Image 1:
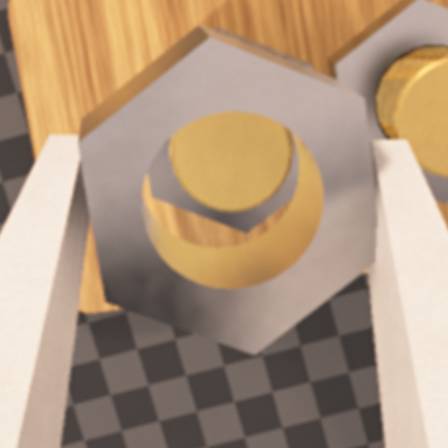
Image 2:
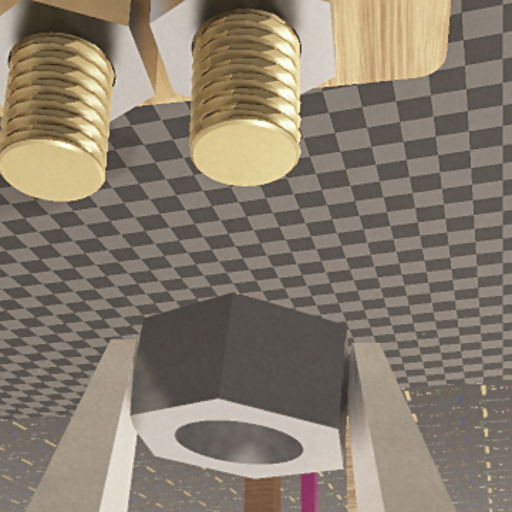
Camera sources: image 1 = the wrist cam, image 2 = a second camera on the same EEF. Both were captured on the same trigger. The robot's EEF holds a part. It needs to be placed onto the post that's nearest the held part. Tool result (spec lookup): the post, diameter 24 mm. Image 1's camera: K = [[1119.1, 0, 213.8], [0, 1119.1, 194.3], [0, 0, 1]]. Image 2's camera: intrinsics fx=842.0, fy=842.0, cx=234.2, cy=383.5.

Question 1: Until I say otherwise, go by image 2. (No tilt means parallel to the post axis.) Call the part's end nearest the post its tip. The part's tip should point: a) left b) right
a

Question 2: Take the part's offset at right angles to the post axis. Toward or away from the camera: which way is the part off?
Away from the camera

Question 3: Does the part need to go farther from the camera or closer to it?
Closer to the camera, by 3.7 mm.

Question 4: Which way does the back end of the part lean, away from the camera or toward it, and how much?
Toward the camera, 2 degrees.

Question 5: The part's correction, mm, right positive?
-2.0 mm

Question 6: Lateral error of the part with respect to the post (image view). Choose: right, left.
Right
